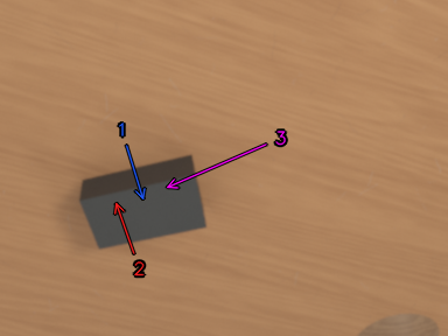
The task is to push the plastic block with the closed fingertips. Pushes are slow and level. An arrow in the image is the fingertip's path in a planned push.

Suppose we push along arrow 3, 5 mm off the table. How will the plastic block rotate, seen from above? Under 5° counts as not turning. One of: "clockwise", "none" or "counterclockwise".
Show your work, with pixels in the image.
The push goes from (266, 144) to (167, 187).
In the image, it goes mostly left.
The center of mass is at (144, 203). Projected to the push's height, it's at (143, 198).
The push's line passes through the center of mass.
Pushing left, through the center of mass, slides it with almost no turn.
Answer: none
